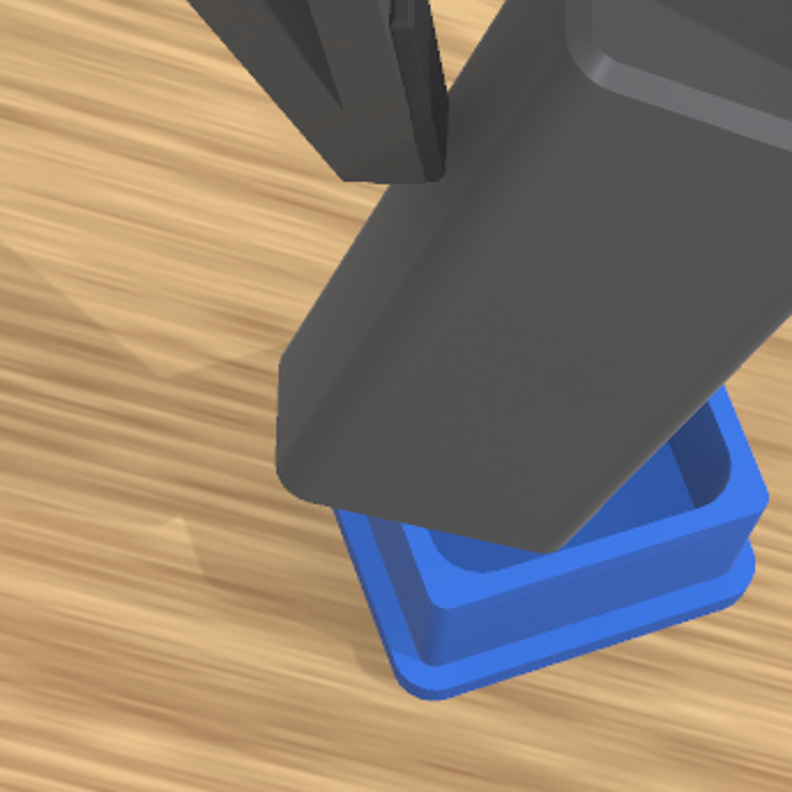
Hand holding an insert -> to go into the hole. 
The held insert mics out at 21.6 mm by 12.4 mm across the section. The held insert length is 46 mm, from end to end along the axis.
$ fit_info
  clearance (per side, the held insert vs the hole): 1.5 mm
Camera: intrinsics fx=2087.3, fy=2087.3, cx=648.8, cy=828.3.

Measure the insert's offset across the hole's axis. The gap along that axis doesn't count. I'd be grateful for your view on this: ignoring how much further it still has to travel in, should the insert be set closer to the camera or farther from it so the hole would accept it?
farther
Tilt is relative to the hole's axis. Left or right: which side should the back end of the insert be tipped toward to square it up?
Left
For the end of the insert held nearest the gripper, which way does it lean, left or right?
right
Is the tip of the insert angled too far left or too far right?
Too far left
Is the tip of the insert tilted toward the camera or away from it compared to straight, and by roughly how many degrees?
Toward the camera, 11.2°
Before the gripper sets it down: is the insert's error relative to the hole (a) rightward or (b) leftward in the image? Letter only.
b
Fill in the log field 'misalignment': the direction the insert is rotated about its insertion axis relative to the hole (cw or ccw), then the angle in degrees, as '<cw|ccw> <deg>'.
cw 22.0
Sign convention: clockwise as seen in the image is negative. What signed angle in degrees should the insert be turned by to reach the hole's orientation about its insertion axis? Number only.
22.0
